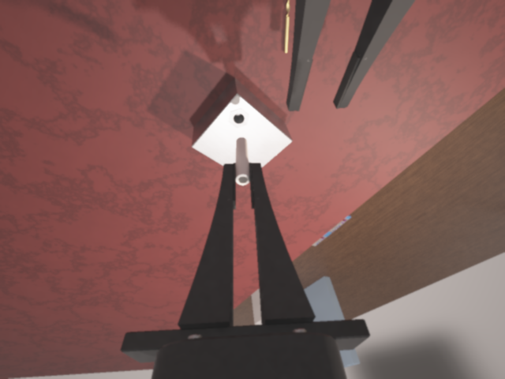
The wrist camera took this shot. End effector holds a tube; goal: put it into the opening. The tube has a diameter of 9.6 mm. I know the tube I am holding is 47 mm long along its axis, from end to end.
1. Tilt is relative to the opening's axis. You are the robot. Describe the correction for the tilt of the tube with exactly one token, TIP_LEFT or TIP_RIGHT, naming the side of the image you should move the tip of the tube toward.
TIP_LEFT
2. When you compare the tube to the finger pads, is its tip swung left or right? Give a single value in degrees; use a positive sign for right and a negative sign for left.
0
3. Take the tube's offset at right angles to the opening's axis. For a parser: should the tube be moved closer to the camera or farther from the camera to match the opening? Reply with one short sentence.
It should be moved farther from the camera.
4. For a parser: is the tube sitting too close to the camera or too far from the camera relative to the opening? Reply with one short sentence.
It is too close to the camera.
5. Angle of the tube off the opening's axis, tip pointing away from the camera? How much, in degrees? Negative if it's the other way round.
2
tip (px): [241, 142]
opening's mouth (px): [238, 118]
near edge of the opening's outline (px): [238, 113]
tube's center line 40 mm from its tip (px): [242, 173]
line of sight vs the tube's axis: 32 degrees
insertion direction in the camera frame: [-0.12, -0.71, 0.69]
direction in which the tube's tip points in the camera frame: [-0.05, -0.69, 0.72]
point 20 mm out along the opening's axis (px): [240, 129]
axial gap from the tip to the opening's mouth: 44 mm
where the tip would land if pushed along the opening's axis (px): [237, 115]
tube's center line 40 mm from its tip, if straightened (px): [246, 174]
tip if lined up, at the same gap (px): [242, 145]
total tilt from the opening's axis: 4 degrees
